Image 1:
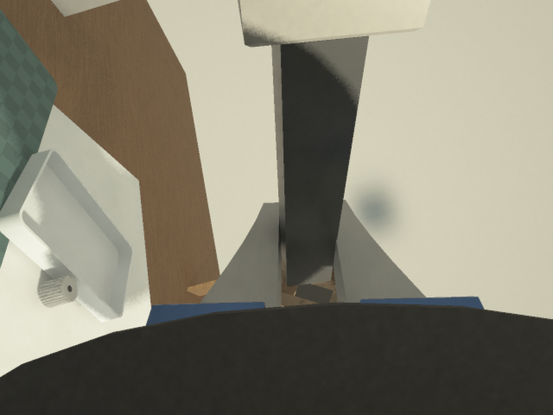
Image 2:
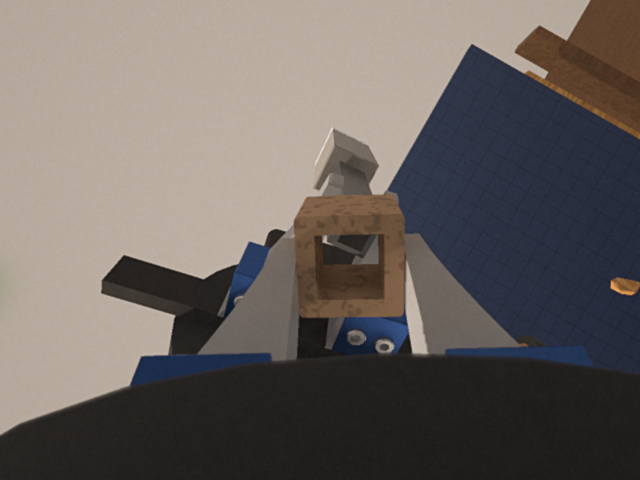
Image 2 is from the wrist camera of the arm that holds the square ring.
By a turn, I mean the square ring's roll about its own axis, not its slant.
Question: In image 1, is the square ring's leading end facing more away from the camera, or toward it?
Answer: Toward

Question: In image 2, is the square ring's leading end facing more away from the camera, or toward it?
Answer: Away
